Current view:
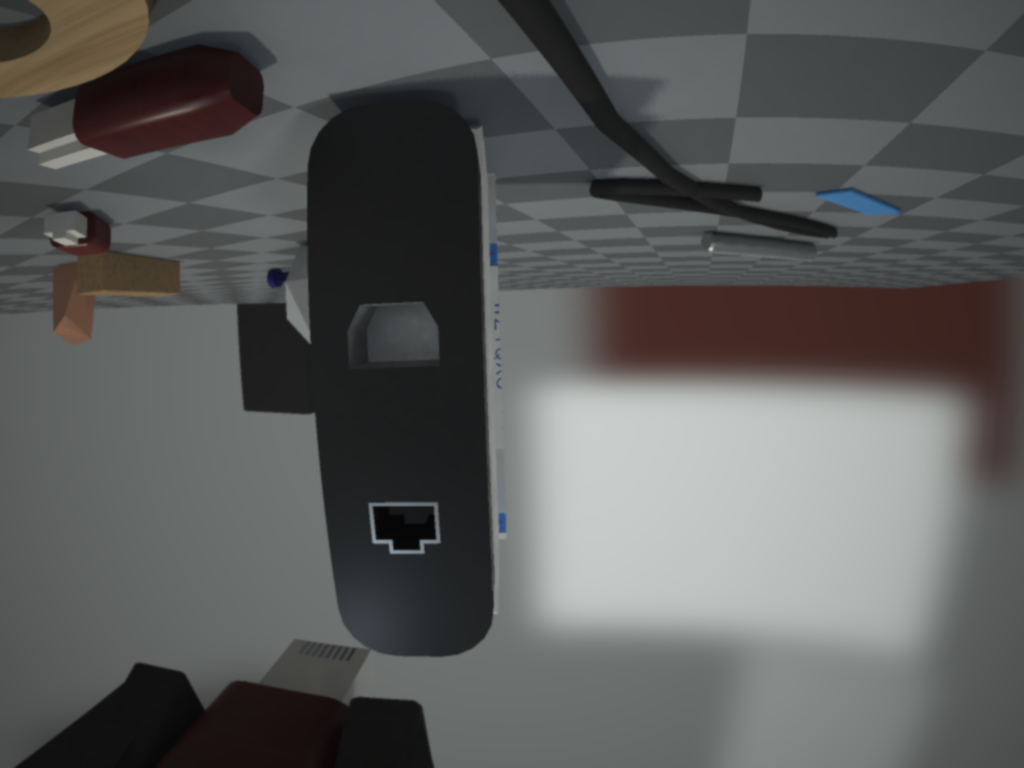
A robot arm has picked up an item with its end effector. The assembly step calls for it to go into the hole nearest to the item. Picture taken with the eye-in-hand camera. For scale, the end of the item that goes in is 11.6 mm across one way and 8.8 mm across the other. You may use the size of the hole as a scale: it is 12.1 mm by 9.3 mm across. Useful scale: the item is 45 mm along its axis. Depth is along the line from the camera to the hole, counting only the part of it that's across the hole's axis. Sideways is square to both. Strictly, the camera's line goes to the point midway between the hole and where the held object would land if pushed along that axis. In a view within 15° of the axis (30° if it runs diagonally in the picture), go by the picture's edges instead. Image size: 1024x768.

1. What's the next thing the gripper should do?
Tilt the item's rear end 5° to the right, pivoting on its tip. Shift the item 0.8 mm to the right and 9.4 mm toward the viewer. Then push it straight in.

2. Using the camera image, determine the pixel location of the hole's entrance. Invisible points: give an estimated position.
(404, 523)

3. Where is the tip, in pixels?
(335, 662)

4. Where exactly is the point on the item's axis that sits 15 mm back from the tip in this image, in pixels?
(295, 725)

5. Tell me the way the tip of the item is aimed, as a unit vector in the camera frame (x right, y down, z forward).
[0.07, -0.10, 0.99]

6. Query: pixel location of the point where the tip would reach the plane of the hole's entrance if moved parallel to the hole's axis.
(382, 560)
